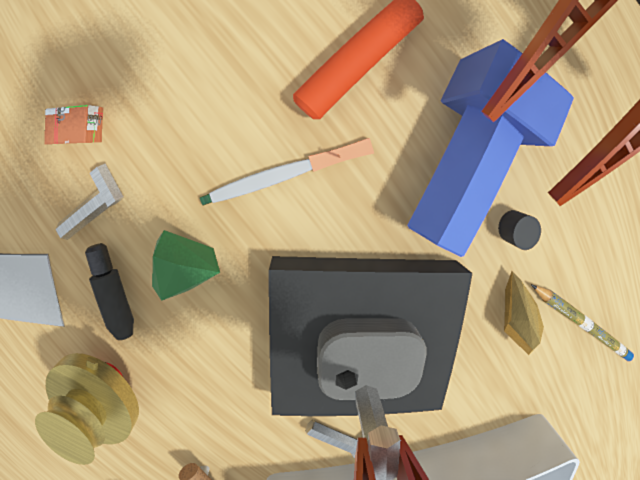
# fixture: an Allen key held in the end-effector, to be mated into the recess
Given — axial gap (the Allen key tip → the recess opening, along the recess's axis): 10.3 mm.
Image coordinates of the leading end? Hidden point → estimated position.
(365, 393)
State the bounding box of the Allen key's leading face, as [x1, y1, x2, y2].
[356, 385, 375, 401]
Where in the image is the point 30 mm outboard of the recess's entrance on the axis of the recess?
(356, 431)
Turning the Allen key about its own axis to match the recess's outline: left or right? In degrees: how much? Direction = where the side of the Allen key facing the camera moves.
Right, 7.4°
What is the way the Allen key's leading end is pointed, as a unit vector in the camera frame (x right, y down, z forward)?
[-0.05, -0.25, 0.97]
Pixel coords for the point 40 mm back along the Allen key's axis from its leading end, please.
(385, 473)
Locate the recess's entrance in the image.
(346, 380)
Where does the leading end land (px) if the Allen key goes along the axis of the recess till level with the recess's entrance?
(361, 378)
